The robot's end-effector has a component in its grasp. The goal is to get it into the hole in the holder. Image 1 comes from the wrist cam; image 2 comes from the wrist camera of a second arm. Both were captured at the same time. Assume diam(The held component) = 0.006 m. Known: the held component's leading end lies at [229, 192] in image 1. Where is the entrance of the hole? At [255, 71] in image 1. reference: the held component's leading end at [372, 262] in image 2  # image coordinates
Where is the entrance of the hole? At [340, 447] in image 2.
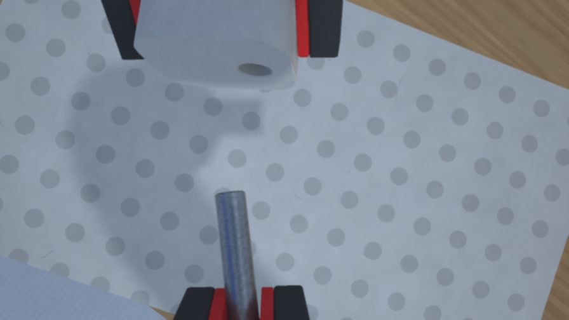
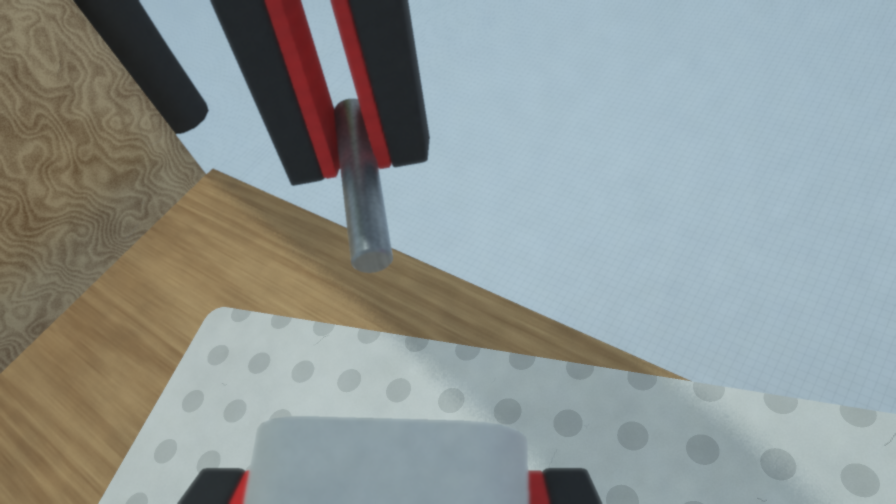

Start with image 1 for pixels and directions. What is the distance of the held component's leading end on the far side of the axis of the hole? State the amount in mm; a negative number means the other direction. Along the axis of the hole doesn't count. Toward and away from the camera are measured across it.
-1.0
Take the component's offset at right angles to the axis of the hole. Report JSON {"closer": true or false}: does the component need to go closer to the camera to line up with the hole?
{"closer": false}
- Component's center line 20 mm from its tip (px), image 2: [358, 160]
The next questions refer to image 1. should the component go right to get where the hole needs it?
yes
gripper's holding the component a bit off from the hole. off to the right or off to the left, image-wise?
to the left
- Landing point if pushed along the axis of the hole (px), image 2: [352, 445]
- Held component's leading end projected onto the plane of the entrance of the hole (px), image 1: [245, 67]
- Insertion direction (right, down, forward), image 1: [0.10, -0.98, 0.16]
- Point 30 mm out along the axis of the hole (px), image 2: [364, 244]
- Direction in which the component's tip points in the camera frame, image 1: [-0.12, -0.98, 0.12]
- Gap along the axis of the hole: 26.0 mm
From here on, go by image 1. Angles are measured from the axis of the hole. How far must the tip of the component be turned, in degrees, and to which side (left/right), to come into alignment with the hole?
13 degrees, right
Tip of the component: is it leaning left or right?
Left.
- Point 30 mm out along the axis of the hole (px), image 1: [238, 213]
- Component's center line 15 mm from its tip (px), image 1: [238, 269]
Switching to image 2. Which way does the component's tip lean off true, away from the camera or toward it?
Toward
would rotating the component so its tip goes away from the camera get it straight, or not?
yes
